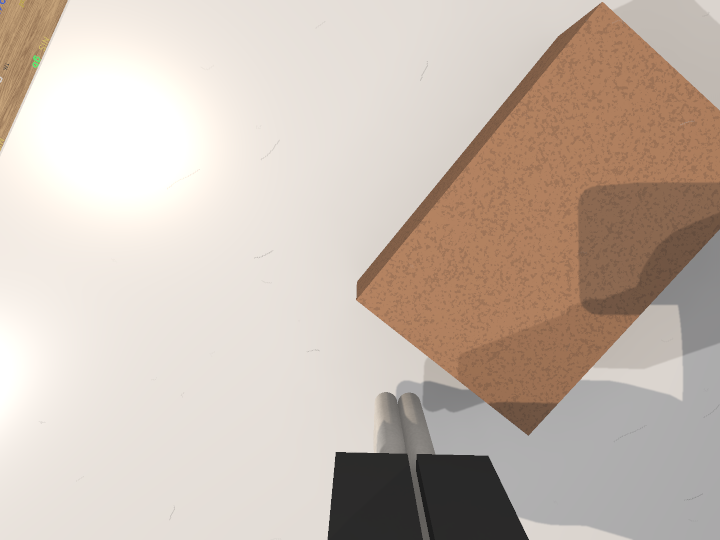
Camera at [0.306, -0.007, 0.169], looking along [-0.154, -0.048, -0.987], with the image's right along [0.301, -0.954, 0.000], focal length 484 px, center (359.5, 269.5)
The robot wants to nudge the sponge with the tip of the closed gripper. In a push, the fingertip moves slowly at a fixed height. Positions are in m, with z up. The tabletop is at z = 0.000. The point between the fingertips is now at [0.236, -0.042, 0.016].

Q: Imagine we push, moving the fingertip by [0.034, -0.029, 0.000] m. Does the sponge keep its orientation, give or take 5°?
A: No.
